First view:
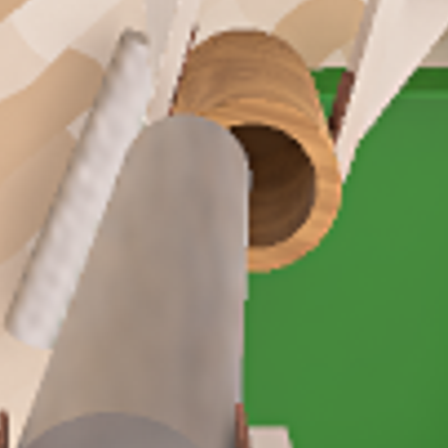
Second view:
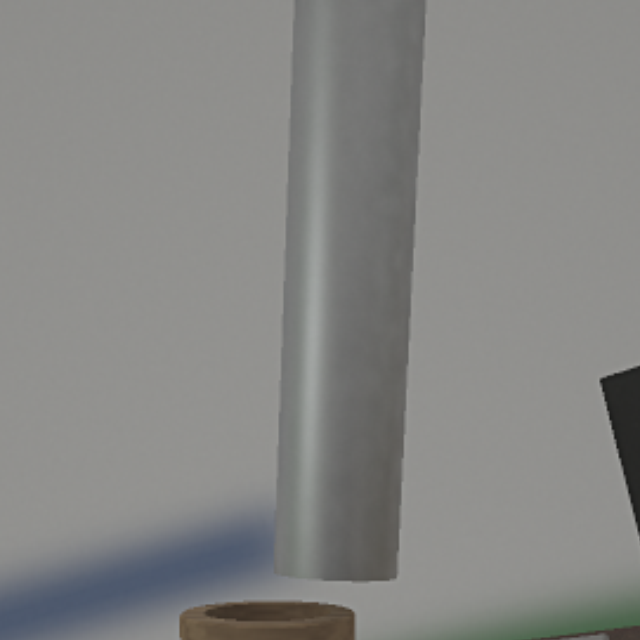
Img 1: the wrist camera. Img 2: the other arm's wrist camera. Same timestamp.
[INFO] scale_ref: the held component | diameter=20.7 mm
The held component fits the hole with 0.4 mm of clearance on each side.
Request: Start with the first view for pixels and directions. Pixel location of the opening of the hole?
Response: [251, 187]
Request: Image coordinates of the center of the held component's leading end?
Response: [185, 177]
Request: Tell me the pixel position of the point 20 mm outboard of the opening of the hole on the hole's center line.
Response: [255, 227]
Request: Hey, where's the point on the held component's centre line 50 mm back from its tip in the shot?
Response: [163, 287]
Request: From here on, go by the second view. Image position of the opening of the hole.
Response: [267, 611]
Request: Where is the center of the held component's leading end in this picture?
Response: [334, 574]
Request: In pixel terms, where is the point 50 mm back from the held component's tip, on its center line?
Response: [348, 268]
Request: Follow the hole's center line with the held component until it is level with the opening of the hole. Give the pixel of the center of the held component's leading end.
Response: [334, 611]
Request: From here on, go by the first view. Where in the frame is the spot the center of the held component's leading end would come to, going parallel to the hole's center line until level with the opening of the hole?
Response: [185, 166]
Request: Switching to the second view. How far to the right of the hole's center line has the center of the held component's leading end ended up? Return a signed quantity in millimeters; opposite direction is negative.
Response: 11.4
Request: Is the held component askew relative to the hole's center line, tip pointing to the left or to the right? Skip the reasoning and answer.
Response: left
